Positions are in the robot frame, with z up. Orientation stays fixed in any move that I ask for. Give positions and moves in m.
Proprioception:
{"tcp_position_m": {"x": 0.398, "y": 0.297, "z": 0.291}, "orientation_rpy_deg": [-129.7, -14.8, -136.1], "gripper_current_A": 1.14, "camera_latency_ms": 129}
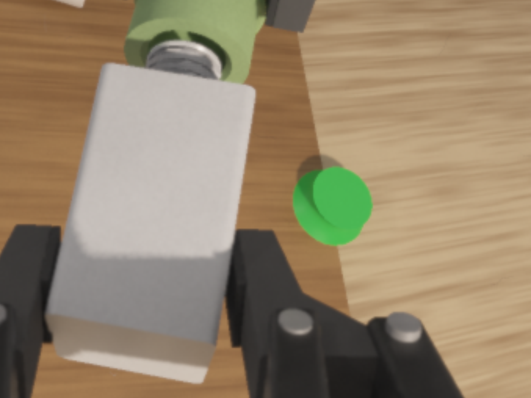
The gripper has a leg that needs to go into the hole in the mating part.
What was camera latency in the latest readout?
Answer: 129 ms
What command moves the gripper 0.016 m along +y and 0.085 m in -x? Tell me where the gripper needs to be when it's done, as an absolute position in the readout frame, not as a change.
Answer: {"x": 0.313, "y": 0.313, "z": 0.291}
